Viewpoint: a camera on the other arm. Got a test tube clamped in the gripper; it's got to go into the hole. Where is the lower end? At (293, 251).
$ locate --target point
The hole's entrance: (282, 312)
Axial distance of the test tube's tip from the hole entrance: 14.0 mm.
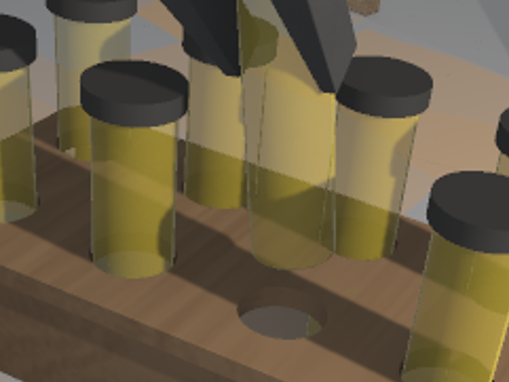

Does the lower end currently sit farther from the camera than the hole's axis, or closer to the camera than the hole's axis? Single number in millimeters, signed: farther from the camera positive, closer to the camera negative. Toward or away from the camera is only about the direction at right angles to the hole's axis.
11.0
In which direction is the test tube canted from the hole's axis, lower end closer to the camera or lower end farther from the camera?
closer
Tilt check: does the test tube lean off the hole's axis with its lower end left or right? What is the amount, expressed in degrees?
right, 8 degrees
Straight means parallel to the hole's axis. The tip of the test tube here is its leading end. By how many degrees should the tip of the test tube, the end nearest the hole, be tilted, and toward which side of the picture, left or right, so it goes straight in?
8° to the left
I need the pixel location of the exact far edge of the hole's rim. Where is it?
(285, 287)
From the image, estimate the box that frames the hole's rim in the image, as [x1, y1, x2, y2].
[237, 286, 327, 339]
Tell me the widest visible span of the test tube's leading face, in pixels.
75 px
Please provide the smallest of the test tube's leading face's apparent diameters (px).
35 px
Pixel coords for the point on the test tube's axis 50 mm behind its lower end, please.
(287, 80)
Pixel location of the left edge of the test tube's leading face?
(255, 251)
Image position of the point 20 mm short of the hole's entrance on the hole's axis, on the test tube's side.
(289, 253)
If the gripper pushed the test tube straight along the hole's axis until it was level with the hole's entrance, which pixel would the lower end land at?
(288, 291)
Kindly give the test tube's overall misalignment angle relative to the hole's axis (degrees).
8 degrees
